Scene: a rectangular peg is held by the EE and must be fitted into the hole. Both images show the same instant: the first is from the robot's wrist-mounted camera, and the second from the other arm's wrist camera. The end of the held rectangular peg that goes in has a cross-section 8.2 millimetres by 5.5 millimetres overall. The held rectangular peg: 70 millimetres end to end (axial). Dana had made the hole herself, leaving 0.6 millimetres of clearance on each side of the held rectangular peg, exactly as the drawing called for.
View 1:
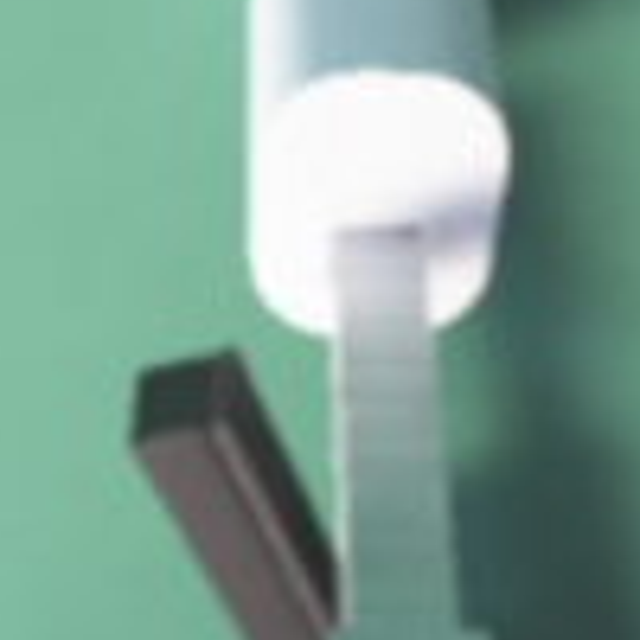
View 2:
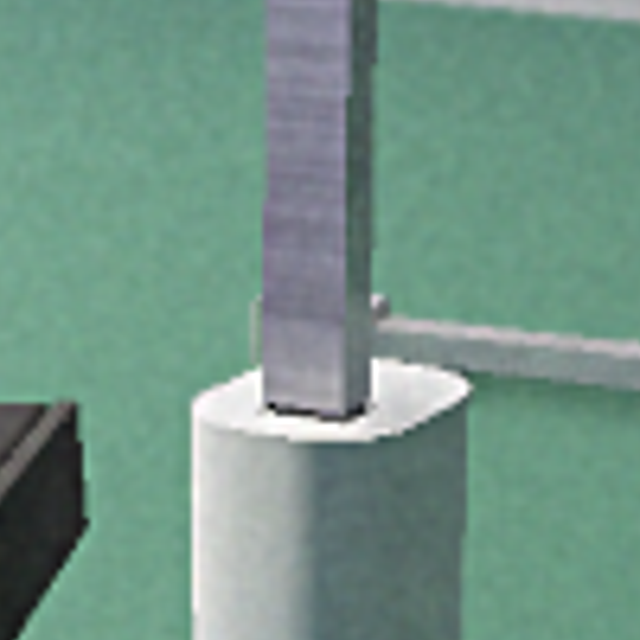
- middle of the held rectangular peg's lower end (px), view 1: [376, 254]
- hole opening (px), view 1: [379, 257]
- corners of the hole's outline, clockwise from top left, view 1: [330, 226], [434, 228], [426, 287], [326, 285]
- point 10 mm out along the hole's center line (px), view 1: [384, 331]
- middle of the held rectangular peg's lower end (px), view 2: [316, 405]
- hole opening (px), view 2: [317, 409]
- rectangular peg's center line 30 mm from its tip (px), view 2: [320, 79]
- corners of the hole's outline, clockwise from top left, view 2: [254, 411], [289, 393], [379, 407], [345, 425]
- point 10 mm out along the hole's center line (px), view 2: [318, 302]
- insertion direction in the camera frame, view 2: [-0.03, 0.97, 0.23]
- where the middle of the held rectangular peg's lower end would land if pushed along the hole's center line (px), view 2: [316, 407]
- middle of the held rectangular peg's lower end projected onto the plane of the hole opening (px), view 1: [376, 253]
